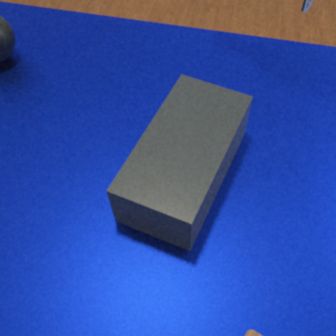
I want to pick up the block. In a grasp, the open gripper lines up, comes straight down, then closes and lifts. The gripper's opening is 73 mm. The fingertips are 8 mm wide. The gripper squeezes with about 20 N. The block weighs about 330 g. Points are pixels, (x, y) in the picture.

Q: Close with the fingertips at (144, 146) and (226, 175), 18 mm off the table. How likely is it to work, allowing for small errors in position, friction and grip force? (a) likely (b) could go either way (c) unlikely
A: a
